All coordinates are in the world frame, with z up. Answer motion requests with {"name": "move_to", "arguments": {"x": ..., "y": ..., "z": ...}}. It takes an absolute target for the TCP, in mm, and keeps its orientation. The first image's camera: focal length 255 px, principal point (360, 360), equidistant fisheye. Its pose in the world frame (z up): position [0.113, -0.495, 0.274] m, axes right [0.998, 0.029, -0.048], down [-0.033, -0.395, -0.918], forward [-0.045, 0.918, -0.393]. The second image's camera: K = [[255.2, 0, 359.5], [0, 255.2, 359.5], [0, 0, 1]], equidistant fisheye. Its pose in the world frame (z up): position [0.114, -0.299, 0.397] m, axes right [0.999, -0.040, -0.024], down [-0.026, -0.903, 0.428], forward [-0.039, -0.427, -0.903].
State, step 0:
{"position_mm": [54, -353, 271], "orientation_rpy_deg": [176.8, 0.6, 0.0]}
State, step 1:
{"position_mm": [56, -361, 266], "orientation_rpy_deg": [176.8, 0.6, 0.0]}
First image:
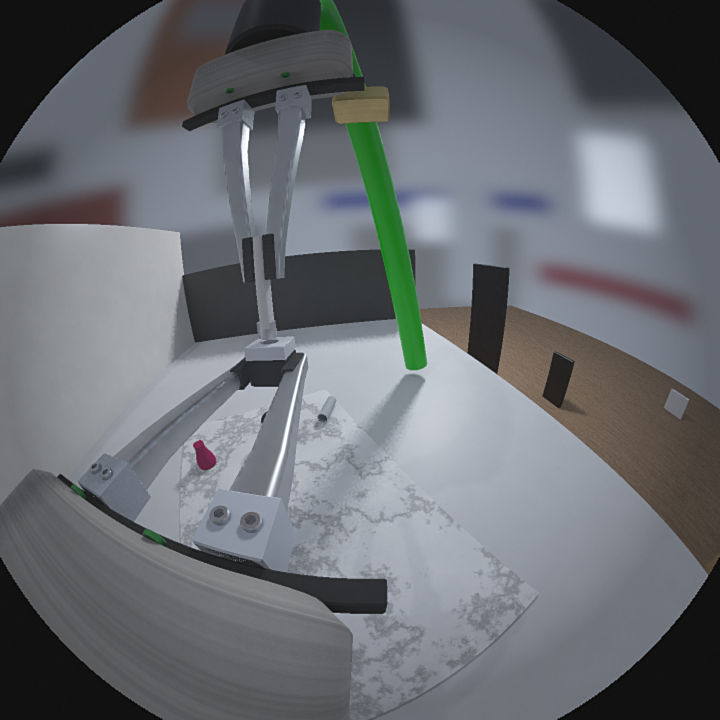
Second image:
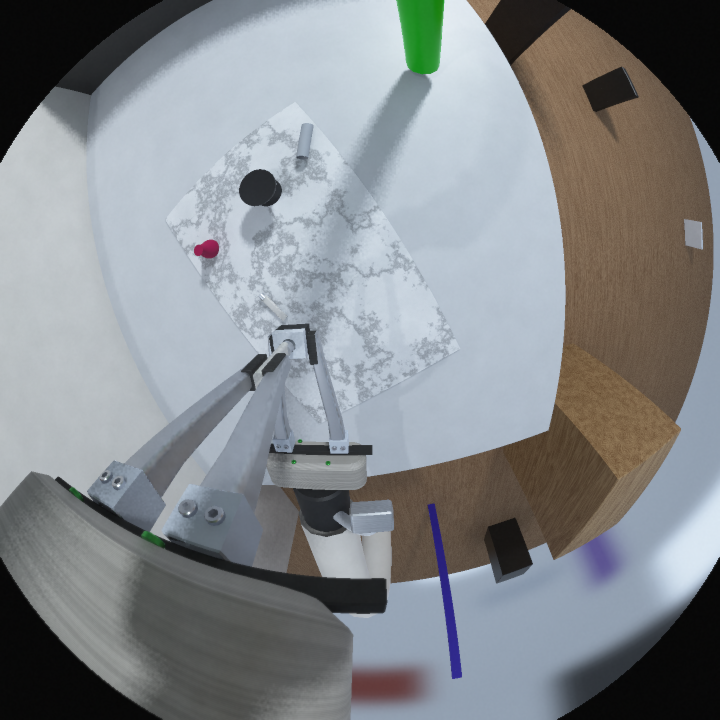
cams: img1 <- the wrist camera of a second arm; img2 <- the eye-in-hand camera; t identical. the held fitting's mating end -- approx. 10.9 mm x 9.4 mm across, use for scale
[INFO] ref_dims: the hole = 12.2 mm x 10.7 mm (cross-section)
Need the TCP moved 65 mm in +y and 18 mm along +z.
{"name": "move_to", "arguments": {"x": 56, "y": -296, "z": 284}}

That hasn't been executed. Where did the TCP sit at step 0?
[54, -353, 271]
